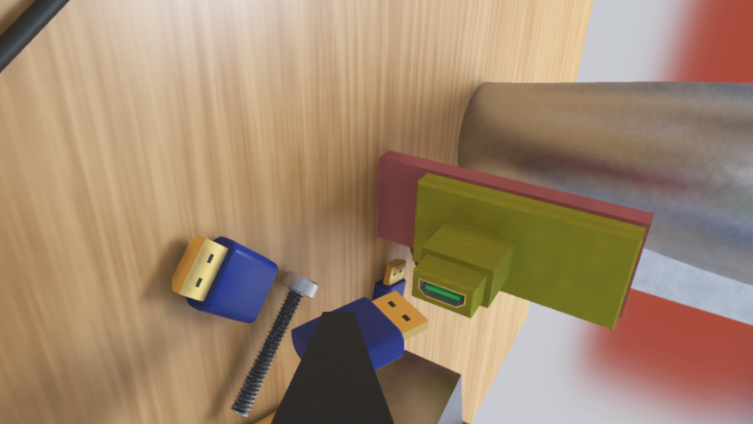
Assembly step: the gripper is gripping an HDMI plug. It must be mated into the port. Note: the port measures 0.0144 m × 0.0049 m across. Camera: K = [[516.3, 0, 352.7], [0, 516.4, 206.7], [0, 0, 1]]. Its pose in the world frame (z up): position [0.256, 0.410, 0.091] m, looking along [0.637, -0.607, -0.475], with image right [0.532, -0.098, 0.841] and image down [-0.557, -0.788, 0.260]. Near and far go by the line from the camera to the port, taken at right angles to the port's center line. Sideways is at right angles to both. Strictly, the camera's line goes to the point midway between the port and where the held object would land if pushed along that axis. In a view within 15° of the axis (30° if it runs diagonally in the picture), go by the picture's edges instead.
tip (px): (412, 311)
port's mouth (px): (441, 294)
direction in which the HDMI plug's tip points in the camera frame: [0.85, -0.30, 0.44]
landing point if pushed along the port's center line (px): (446, 270)
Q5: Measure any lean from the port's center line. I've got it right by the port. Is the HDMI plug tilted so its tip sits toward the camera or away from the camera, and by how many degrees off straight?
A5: Tip toward the camera, 14°
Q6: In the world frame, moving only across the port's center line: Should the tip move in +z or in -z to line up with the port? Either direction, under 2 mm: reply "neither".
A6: neither
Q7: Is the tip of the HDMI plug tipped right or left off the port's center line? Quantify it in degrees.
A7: right, 21°
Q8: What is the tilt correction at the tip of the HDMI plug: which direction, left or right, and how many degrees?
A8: Left, 21°
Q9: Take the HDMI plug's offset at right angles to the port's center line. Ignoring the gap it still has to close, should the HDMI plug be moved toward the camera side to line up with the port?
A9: No
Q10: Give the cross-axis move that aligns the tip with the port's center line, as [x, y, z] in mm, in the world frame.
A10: [-1.7, -9.0, -0.7]
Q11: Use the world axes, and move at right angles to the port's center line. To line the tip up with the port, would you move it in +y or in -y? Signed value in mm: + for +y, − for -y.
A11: -9.0
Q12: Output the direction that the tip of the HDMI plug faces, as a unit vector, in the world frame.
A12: [0.90, -0.11, 0.43]
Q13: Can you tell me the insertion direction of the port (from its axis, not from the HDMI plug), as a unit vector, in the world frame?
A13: [0.98, -0.18, 0.00]
